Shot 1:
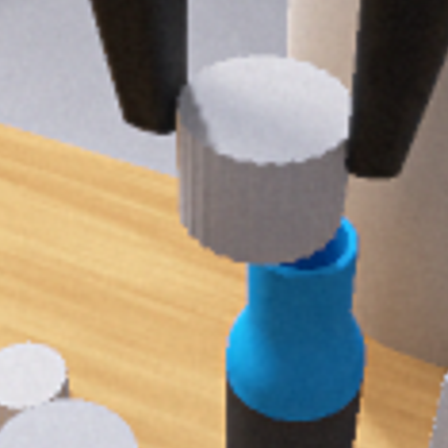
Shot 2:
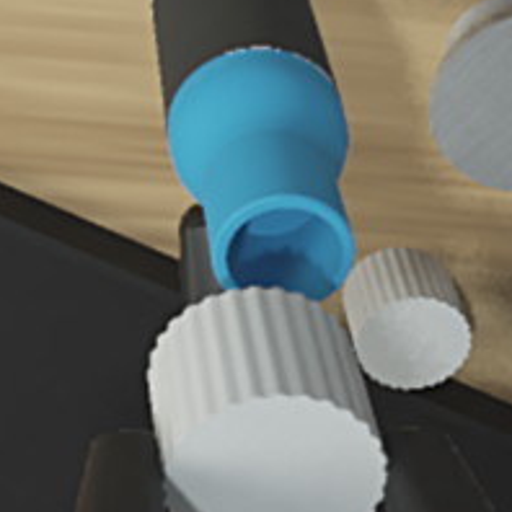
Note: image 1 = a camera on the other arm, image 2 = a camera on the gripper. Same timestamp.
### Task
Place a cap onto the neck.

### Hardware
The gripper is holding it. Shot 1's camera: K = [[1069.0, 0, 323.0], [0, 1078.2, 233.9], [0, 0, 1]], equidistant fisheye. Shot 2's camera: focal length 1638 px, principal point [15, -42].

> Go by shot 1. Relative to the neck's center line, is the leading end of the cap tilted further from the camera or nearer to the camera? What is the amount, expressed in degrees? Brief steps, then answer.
If it were straight, the cap would be seen about 49° from end-on
It's seen about 48° from end-on
Its back end leans 49 - 48 = 1° nearer to the camera, so its leading end points further from the camera
Answer: 1 degree further

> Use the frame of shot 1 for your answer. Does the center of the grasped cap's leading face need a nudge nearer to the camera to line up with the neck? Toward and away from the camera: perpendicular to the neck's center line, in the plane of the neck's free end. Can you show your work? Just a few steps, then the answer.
Shot 1: leading end at [260, 205], neck at [303, 238]
Shot 2: leading end at [251, 369], neck at [283, 256]
Let g be the gap along the axis, d the offset away from shot 1's camera, and s the offset to the right in shot 1
s ≈ -5.6 mm
In shot 1 it looks 3.5 mm out along the axis: 0.74 g + 0.67 d + 0.02 s = 3.5
In shot 2 it looks 10.1 mm out along the axis: 0.6 g - 0.8 d - 0.03 s = 10.1
Solving: g = 9.6 mm, d = -5.2 mm
Answer: No

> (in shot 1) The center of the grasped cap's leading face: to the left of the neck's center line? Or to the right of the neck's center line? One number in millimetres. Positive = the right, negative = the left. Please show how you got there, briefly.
Leading end at [260, 205], neck at [303, 238]
Gap along the axis ≈ 9.6 mm
Pushed straight on, it lands at [258, 263]
Its miss has a component of 43.7 px to the left
Scale that way ≈ 7.75 px/mm
Offset = 43.7 / 7.75 = 5.6 mm
Answer: -5.6

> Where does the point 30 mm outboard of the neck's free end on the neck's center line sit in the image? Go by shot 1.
[317, 40]

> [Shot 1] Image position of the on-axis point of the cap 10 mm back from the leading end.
[264, 140]

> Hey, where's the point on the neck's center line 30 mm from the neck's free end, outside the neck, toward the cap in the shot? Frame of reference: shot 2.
[329, 466]

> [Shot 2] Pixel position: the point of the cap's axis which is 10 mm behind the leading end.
[266, 442]

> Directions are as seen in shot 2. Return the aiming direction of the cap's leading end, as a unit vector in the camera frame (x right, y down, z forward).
[-0.01, -0.45, 0.90]

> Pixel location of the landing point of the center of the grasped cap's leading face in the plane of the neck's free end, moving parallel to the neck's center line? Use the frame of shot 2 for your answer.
[241, 308]

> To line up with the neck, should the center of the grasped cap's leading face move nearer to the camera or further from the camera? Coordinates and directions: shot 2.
Nearer
